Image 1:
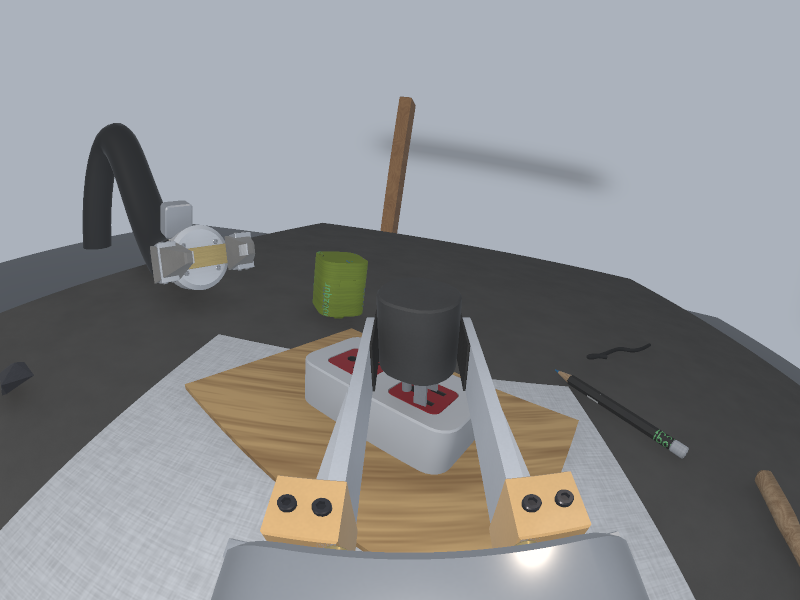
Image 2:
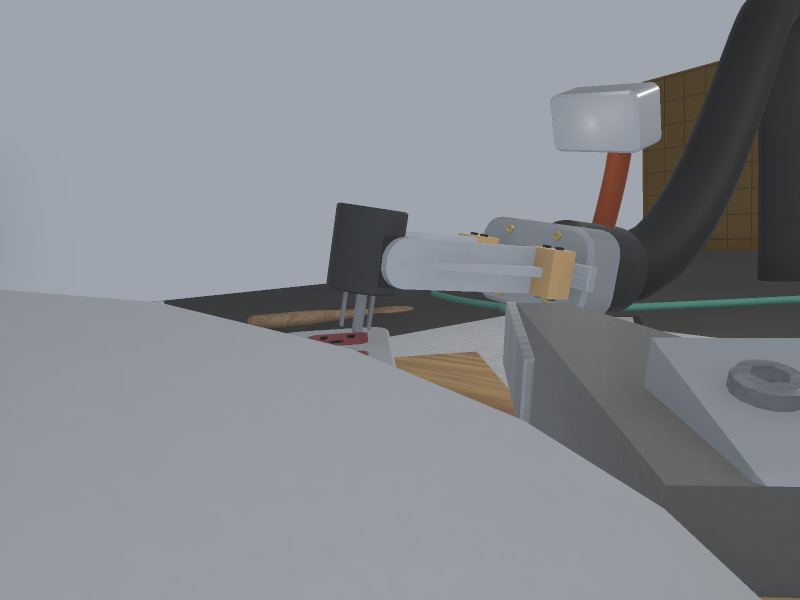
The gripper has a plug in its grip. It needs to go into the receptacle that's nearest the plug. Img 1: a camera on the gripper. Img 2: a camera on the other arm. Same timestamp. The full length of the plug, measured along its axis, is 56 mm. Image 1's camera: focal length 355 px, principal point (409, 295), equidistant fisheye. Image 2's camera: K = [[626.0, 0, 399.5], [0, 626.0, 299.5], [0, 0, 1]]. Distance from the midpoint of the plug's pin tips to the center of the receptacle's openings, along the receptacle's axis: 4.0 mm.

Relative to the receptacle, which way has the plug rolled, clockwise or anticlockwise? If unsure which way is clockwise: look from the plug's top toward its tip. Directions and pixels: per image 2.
anticlockwise
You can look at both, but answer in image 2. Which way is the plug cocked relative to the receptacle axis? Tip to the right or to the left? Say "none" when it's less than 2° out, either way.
left
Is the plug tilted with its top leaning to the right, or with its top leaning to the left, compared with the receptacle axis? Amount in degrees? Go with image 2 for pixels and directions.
right, 12°
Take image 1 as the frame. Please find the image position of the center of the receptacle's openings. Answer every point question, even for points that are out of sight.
(424, 393)
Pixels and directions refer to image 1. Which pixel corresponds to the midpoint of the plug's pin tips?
(416, 393)
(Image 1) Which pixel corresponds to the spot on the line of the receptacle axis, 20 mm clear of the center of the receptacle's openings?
(430, 359)
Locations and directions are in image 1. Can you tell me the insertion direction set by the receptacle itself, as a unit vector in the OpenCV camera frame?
[-0.14, 0.95, 0.28]
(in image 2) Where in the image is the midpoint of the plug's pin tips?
(355, 329)
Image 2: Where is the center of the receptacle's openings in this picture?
(336, 339)
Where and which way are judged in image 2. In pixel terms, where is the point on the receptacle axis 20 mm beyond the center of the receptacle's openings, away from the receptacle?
(333, 295)
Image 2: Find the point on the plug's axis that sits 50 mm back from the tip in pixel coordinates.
(371, 220)
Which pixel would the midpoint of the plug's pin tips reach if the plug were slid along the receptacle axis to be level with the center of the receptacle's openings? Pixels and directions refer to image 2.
(356, 337)
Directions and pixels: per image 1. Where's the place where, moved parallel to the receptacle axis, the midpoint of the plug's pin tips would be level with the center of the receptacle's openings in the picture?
(415, 399)
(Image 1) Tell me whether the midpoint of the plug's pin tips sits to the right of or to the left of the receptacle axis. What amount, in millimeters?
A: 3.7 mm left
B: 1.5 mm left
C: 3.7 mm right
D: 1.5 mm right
A
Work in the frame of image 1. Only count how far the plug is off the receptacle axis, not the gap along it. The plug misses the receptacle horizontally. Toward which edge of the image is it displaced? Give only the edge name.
left
